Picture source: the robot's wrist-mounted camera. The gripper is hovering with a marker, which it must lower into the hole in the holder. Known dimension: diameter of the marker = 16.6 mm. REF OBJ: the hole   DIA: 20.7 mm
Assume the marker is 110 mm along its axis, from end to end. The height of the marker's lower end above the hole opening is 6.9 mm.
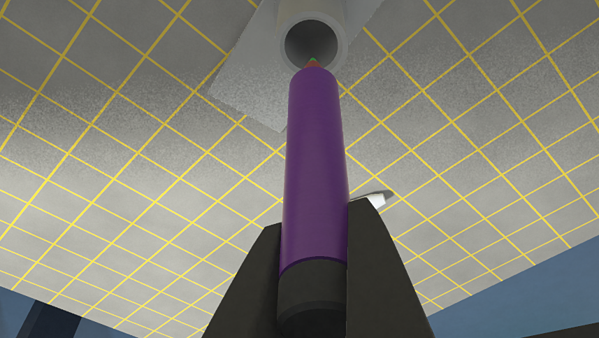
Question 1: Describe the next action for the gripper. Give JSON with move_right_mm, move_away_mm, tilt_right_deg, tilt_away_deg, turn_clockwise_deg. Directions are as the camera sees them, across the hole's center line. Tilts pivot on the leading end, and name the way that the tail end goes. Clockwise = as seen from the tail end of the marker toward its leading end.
{"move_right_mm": -0.5, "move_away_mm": -1.3, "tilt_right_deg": 0, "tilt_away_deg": 0, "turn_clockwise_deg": 0}
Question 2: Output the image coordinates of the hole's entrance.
(311, 48)
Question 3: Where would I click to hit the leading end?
(312, 59)
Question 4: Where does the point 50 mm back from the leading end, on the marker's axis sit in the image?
(315, 140)
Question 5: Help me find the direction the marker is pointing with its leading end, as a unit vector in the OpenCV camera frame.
[-0.03, -0.68, 0.73]
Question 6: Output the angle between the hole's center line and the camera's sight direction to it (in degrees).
25 degrees
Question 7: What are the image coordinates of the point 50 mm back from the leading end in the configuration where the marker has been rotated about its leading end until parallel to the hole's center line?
(315, 140)
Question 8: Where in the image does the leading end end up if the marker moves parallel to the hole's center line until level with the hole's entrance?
(312, 51)
